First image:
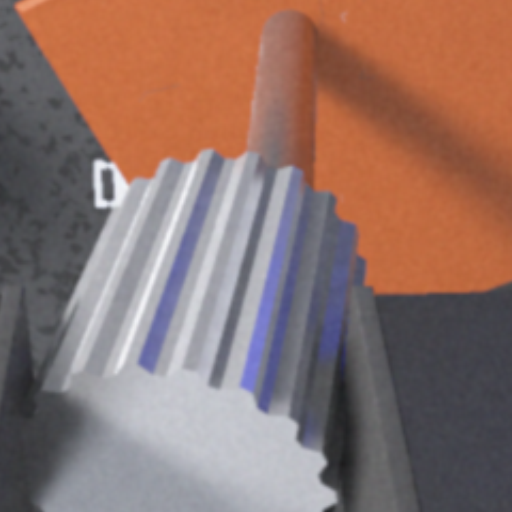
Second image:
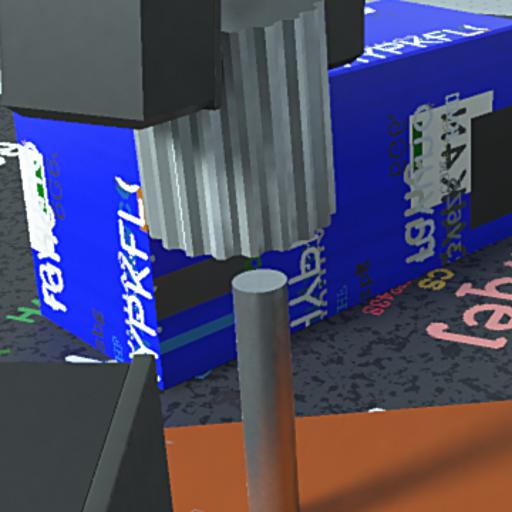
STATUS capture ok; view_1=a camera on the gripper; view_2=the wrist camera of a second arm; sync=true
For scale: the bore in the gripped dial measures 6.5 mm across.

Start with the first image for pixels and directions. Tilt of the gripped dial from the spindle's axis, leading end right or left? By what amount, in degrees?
Right, 5 deg

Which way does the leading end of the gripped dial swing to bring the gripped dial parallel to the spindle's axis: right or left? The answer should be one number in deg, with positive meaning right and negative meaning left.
-5

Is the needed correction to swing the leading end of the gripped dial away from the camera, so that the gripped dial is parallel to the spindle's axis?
Yes

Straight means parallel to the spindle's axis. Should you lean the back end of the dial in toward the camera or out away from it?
toward

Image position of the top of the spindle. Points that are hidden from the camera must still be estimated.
(276,201)

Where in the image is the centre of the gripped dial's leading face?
(234,263)

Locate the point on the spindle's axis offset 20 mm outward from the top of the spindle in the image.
(263,353)

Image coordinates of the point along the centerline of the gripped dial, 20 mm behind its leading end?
(181,446)

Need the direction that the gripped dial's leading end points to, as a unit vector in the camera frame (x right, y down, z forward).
[0.20, -0.47, 0.86]

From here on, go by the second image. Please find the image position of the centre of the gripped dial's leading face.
(242,213)

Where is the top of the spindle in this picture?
(259,280)

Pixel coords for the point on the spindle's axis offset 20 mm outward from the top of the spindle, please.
(248,112)

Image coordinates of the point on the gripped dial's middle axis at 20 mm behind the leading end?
(225,38)

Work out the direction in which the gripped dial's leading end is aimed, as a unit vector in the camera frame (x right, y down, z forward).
[0.03, 0.91, 0.42]

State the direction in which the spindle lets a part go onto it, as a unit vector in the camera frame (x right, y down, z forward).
[0.02, 0.94, 0.33]

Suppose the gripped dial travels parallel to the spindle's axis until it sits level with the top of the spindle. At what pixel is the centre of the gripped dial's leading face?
(247,291)

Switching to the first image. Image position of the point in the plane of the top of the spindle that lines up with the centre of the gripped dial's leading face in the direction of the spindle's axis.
(242,199)
